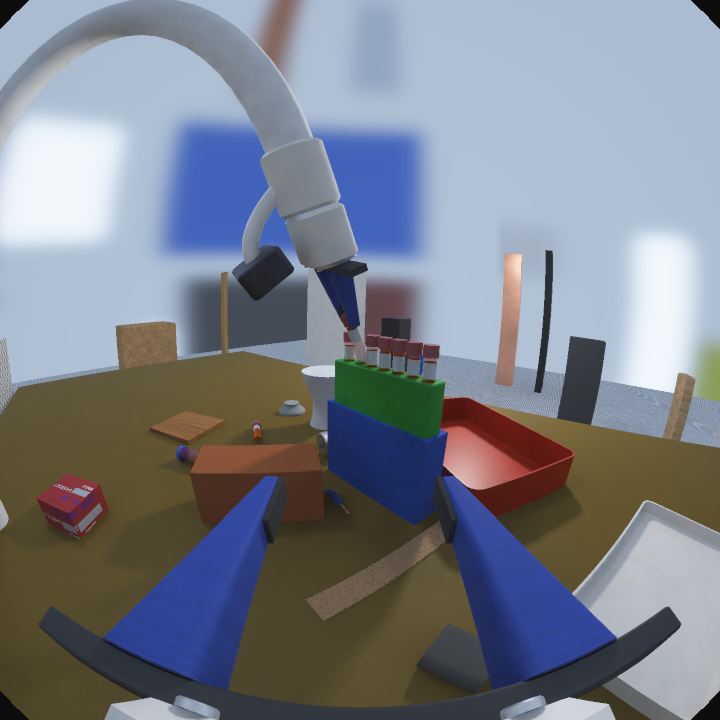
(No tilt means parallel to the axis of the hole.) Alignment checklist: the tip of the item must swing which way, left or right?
left

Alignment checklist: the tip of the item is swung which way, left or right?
right

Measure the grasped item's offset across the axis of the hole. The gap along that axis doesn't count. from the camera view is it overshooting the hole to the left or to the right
to the right

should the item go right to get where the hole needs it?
no

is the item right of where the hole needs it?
yes

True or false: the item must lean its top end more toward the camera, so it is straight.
False

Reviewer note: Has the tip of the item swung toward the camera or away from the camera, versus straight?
The tip has swung 22° away from the camera.
